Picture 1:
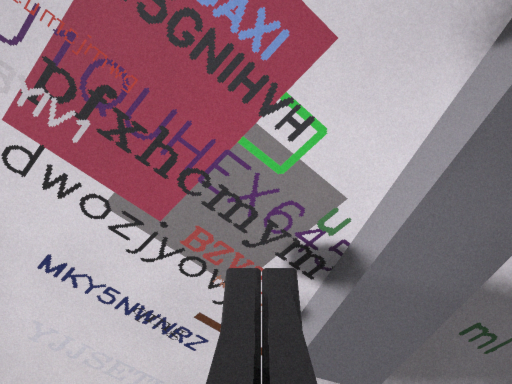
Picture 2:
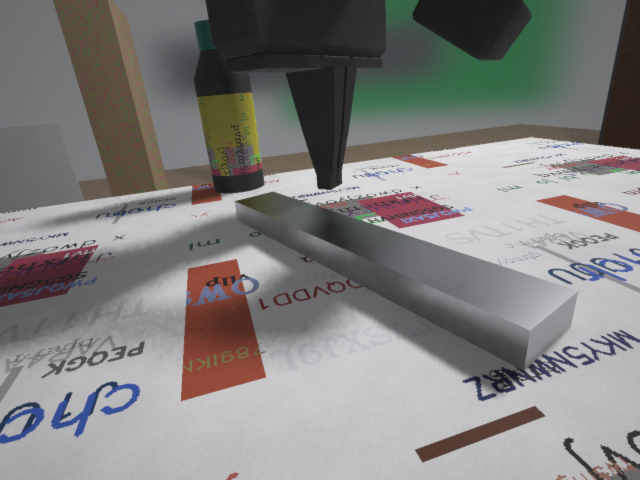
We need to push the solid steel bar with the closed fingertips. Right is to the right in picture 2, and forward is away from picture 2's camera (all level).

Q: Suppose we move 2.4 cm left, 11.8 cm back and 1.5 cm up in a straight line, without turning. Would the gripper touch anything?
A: No.
